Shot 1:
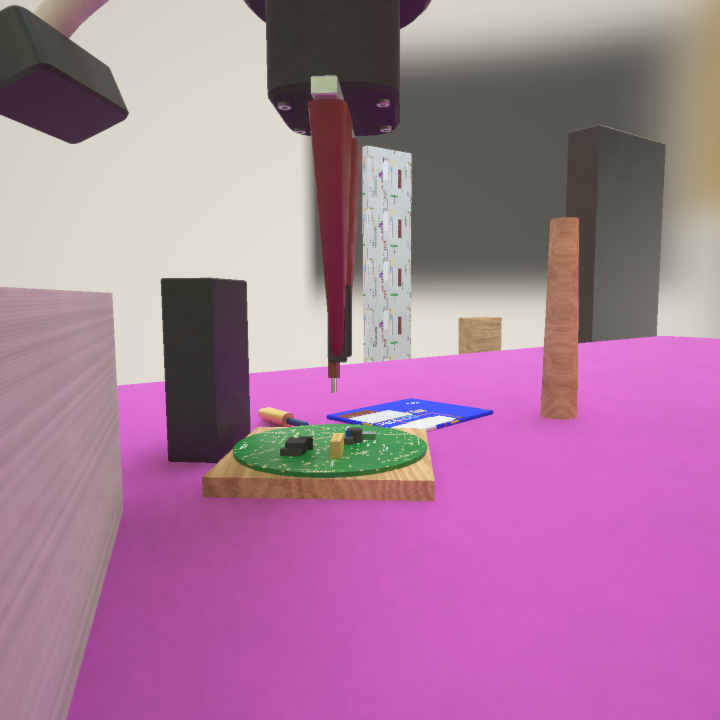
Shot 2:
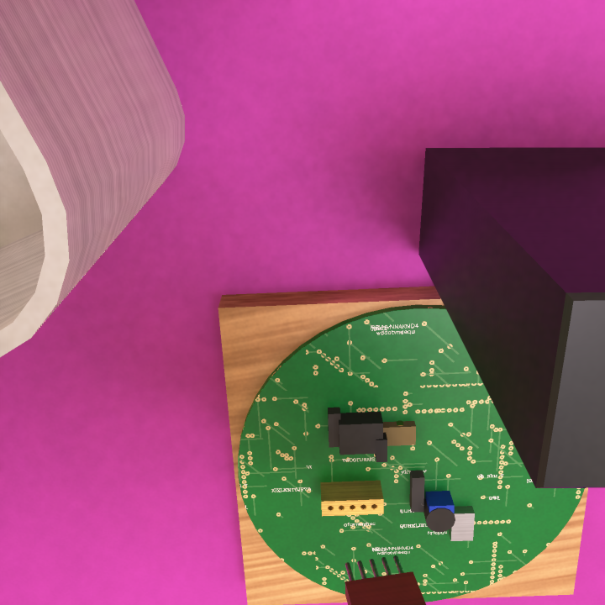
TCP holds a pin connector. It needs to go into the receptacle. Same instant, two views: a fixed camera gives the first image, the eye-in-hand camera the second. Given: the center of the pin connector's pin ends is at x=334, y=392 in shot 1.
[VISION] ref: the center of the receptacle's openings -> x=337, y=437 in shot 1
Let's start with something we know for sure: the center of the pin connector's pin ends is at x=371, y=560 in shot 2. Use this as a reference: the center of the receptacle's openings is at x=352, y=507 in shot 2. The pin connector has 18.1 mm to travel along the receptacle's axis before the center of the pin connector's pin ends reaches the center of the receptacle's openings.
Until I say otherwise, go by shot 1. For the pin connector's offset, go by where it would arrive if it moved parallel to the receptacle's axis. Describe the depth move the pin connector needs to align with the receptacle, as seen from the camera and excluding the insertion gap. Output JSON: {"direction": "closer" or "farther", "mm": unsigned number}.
{"direction": "closer", "mm": 3}
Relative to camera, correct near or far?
Near
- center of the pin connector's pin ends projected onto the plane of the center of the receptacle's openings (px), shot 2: x=364, y=502
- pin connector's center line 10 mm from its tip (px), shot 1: x=334, y=368
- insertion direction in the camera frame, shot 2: [0.00, -0.38, 0.93]
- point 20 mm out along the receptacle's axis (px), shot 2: x=359, y=572
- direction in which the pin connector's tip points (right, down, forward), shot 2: [-0.15, -0.36, 0.92]
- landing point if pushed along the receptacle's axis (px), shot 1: x=334, y=435
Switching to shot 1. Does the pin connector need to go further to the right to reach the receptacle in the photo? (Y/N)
Y
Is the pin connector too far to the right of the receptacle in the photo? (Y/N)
N
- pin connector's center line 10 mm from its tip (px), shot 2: x=384, y=597
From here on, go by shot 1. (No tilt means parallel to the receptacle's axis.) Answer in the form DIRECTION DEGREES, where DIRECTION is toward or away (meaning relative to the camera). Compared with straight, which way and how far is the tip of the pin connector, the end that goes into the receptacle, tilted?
toward 8
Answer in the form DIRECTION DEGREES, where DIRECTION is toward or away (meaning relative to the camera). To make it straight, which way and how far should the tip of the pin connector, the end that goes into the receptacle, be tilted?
away 8
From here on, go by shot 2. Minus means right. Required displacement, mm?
3 mm
